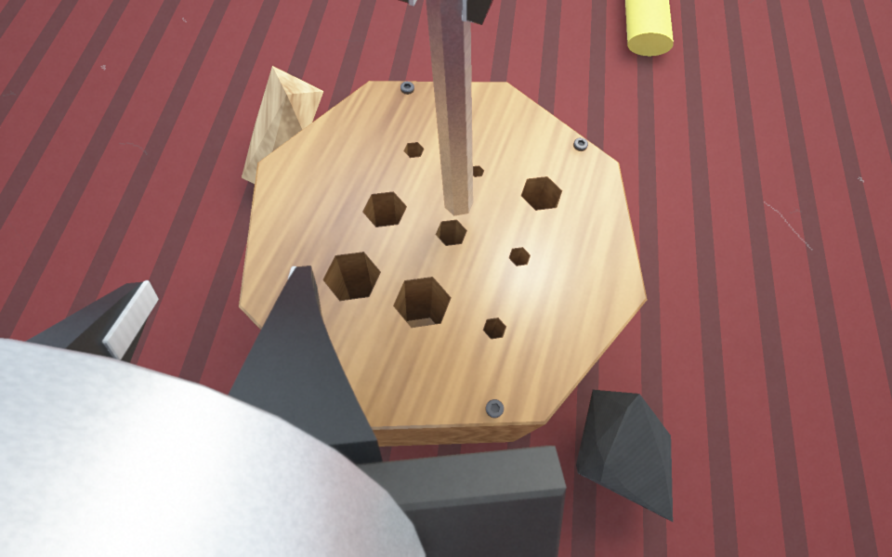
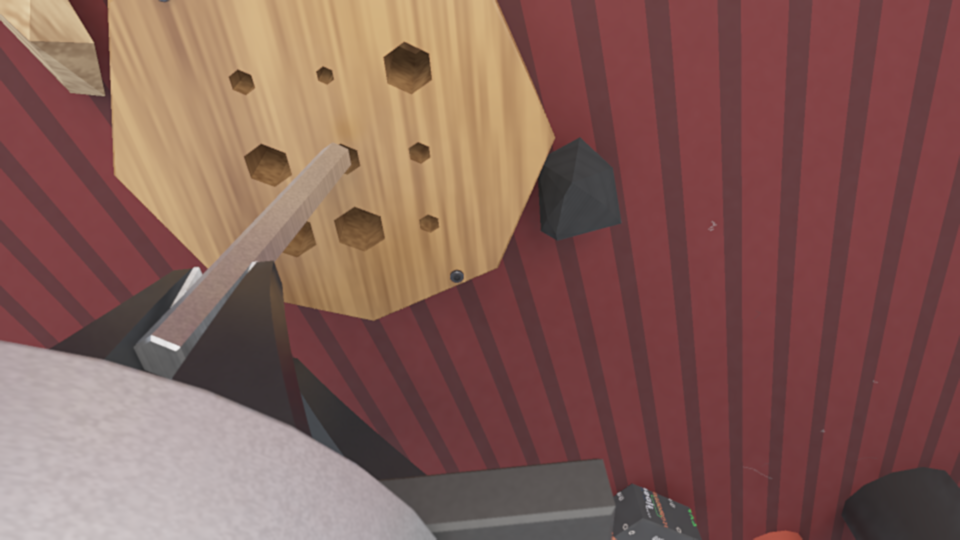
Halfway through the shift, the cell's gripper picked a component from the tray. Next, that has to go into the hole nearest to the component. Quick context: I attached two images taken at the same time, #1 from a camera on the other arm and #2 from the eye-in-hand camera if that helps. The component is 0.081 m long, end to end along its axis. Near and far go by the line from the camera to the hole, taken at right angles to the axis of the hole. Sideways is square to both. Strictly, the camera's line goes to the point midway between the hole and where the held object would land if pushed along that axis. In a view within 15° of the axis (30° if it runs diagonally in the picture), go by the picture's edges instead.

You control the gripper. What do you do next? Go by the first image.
Swing the component's tail end 7° right and 7° closer to the camera, pivoting on its tip. Move the component 1.1 mm left and 4.4 mm closer to the camera. Then guide it straight in.
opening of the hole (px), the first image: [451, 232]
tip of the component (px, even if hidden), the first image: [458, 206]
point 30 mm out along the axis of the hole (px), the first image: [459, 172]
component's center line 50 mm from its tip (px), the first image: [450, 43]
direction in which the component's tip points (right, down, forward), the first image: [0.06, 0.52, 0.85]
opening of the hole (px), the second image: [344, 159]
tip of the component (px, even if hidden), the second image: [336, 156]
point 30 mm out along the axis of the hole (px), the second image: [327, 215]
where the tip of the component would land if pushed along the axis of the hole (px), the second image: [341, 144]
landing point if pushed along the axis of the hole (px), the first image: [456, 220]
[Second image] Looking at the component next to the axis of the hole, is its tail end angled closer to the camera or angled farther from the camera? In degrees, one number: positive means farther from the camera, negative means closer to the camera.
-1
